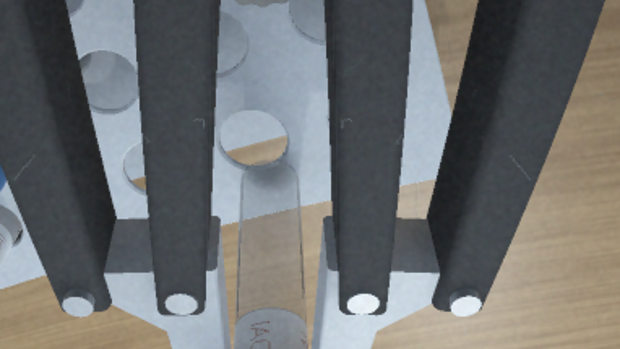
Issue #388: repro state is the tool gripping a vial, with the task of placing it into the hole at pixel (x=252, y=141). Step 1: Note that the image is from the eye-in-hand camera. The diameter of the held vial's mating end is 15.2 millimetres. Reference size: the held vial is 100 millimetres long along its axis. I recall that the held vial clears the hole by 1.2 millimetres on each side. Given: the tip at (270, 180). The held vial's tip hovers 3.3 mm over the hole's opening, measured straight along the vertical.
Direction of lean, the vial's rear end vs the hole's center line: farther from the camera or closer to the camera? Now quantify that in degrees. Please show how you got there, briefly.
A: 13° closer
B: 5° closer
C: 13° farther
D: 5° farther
If it were straight, the vial would be seen about 34° from end-on
It's seen about 39° from end-on
Its rear end leans 39 - 34 = 5° farther from the camera, so its tip points closer to the camera
Answer: D
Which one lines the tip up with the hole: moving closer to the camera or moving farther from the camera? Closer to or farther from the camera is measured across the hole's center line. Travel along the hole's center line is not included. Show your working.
Tip at (270, 180), hole at (252, 141)
Gap along the axis ≈ 3.3 mm
Pushed straight in, it lands at (271, 173)
Its miss has a component of 28.9 px farther from the camera
Scale that way ≈ 3.2 px/mm
Offset = 28.9 / 3.2 = 9.0 mm
Answer: closer
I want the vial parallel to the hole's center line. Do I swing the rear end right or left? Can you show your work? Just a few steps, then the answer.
Tip at (270, 180)
50 mm back along its center line: (270, 331)
If it were straight, that would be at (249, 316)
The difference has a component of 24.7 px right
At about 4.85 px/mm, that's 24.7 / 4.85 = 5.1 mm
Its rear end leans asin(5.1 / 50) = 6° that way, so its tip points left
Answer: left
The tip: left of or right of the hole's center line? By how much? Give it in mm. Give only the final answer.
right, 6.2 mm
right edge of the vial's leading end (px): (295, 183)
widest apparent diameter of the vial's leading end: 52 px
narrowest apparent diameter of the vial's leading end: 40 px
